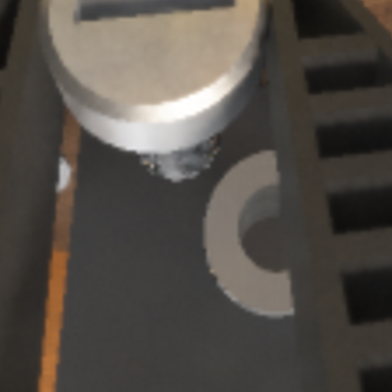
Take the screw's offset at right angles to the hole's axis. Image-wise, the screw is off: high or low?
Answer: High
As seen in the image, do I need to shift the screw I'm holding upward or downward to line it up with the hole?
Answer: downward
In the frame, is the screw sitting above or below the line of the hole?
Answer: Above
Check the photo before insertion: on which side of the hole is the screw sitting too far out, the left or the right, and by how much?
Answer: The left, 15 mm
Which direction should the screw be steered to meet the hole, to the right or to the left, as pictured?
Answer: It should be steered to the right.
